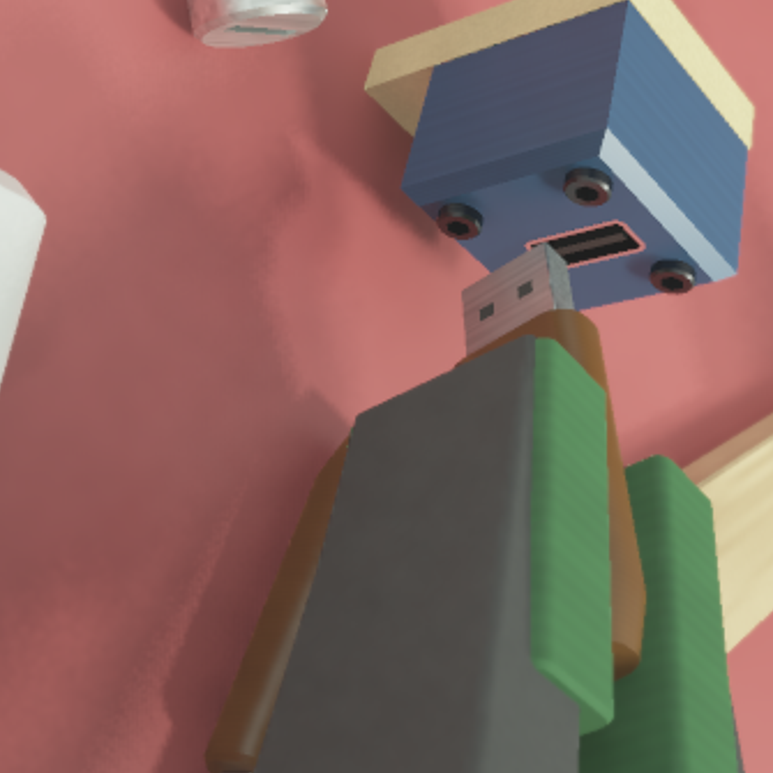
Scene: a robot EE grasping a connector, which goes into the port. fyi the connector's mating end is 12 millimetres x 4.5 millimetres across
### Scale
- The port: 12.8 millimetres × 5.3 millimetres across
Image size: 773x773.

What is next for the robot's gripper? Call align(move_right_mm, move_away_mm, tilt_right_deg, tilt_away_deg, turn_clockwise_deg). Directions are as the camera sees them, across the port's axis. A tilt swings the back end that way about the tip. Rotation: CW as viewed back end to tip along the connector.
align(7.5, 1.5, -13, 14, 2)
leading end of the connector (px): (513,275)
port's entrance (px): (584,246)
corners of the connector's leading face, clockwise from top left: (459,289), (544,239), (567,261), (483,310)
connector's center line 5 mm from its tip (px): (517,307)
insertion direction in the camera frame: [0.16, -0.77, 0.62]
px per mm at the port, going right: 8.5
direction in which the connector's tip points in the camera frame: [-0.10, -0.62, 0.78]
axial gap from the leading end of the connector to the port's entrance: 6.8 mm
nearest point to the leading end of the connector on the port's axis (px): (576,294)
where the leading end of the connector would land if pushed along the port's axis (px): (523,227)
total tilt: 20°
